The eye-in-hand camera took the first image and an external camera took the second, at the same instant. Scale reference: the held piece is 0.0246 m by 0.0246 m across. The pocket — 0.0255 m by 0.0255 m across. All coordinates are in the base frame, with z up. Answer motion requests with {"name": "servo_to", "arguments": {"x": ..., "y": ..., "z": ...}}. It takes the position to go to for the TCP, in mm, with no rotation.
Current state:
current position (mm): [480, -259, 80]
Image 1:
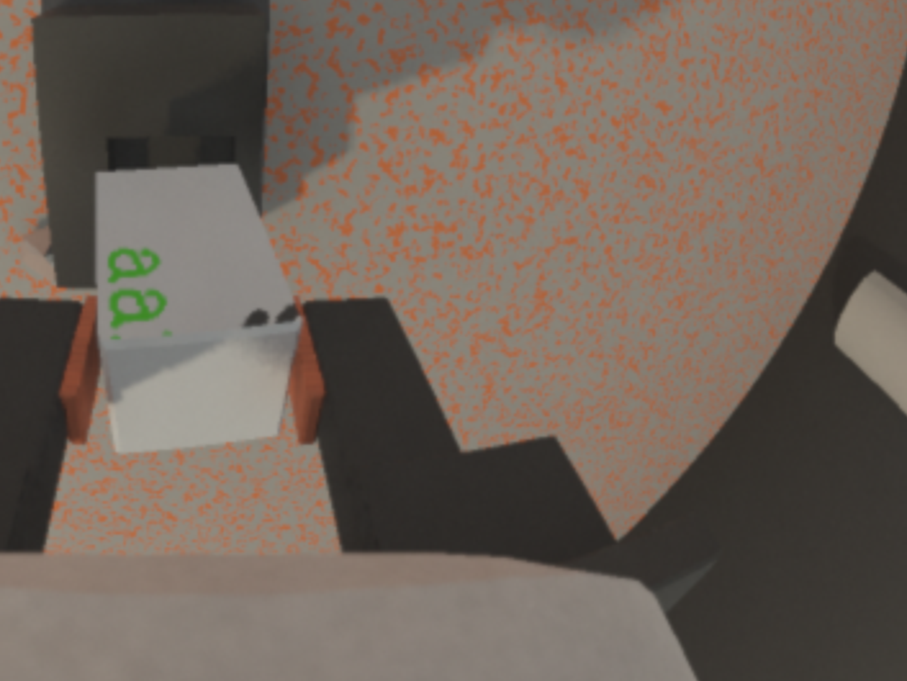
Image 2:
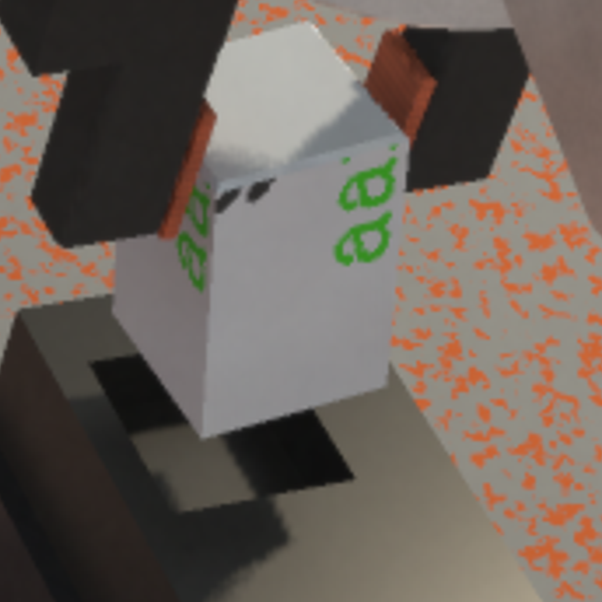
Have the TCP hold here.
{"name": "servo_to", "arguments": {"x": 480, "y": -259, "z": 80}}
